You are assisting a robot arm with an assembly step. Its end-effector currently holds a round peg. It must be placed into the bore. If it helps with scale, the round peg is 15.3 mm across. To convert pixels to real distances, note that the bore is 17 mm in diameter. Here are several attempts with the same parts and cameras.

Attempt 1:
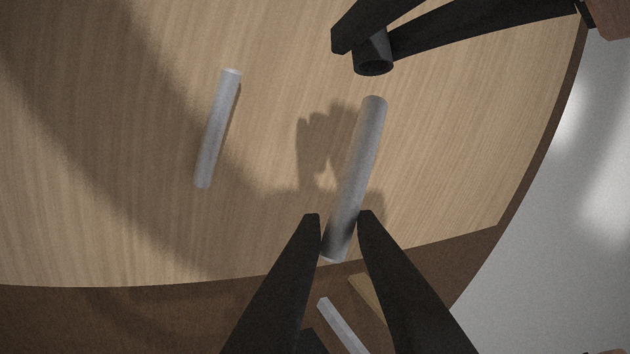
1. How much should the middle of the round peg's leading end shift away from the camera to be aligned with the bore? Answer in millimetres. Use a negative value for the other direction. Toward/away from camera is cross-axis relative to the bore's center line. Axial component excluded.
-10.6
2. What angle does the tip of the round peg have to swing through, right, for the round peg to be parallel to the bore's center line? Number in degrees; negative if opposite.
-20
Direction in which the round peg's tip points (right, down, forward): [0.29, -0.95, 0.07]

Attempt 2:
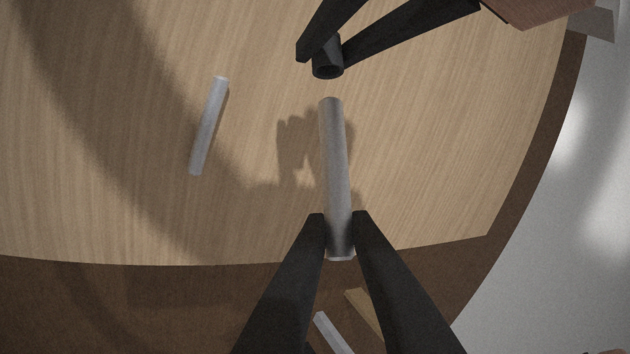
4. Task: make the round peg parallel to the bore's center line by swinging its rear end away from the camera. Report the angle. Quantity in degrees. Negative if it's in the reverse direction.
6
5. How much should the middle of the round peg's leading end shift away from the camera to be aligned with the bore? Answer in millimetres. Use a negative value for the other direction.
17.3
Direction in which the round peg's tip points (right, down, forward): [-0.05, -0.97, 0.24]

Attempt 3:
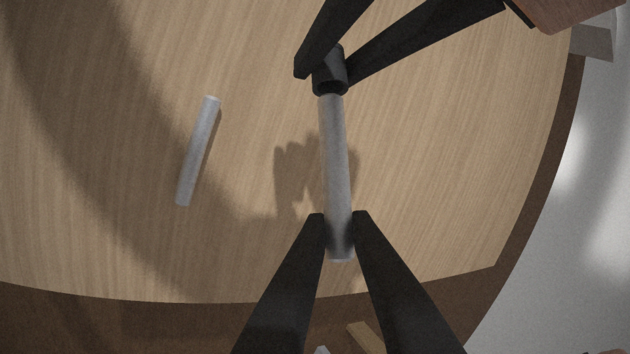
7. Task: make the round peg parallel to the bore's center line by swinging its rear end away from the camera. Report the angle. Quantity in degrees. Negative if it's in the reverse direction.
-6
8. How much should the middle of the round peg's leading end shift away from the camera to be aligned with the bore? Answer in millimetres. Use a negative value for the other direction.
4.5
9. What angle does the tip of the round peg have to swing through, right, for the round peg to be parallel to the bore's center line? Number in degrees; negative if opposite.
0
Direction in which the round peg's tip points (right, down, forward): [-0.05, -0.99, 0.15]

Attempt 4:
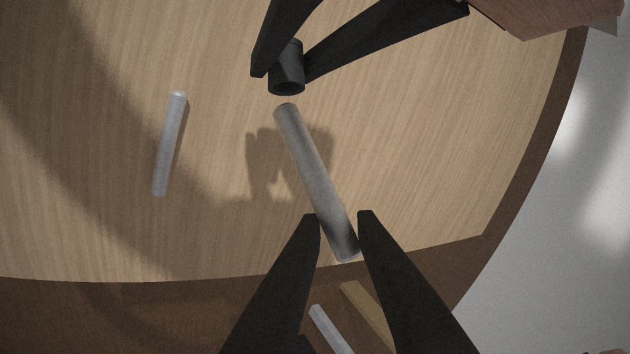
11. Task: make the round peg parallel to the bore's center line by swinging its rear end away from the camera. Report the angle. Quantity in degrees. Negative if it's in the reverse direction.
5
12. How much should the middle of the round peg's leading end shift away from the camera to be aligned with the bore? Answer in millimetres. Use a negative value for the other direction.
0.7
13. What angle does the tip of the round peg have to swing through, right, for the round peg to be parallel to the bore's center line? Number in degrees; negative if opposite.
20
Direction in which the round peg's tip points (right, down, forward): [-0.41, -0.90, 0.14]

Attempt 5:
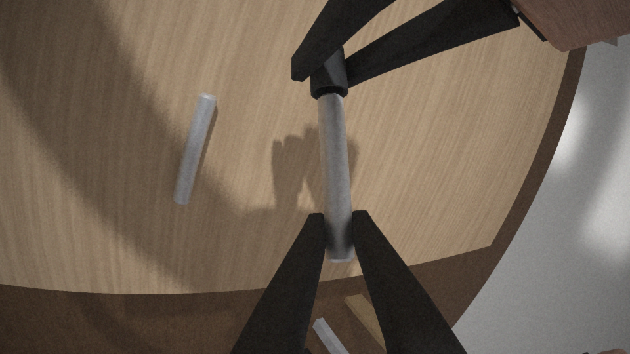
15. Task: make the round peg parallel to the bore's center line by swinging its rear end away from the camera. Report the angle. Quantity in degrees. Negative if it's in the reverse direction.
0
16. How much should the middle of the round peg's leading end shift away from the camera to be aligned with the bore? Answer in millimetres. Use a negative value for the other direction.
0.0
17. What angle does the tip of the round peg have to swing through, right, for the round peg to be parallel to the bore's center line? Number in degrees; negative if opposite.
0
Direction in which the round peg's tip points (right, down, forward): [-0.05, -0.99, 0.15]
